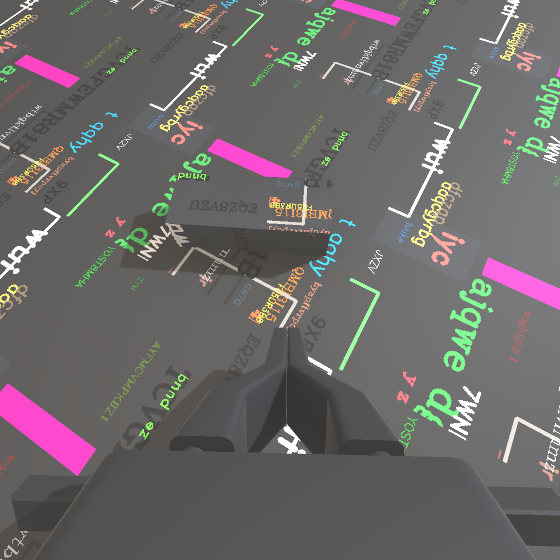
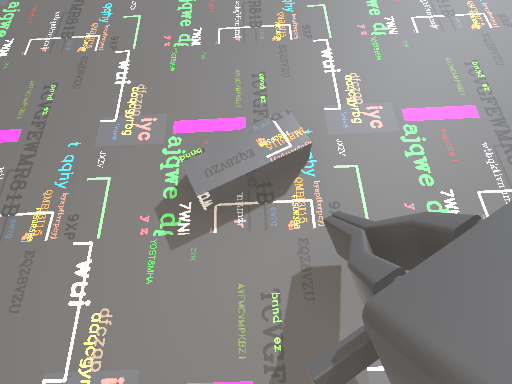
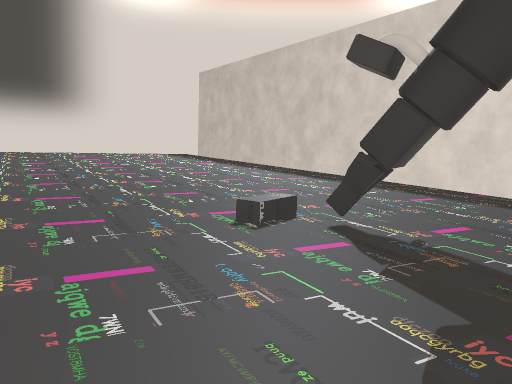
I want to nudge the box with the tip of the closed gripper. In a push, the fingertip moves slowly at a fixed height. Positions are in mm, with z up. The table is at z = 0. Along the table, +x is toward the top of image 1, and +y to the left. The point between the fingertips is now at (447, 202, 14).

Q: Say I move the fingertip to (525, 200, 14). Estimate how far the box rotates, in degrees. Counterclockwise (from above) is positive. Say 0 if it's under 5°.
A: 44

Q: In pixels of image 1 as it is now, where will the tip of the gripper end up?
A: (291, 189)

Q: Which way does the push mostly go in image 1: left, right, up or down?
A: up

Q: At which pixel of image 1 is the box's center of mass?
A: (252, 214)

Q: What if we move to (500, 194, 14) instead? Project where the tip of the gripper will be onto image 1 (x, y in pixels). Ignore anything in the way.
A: (303, 235)

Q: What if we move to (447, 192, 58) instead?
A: (325, 322)
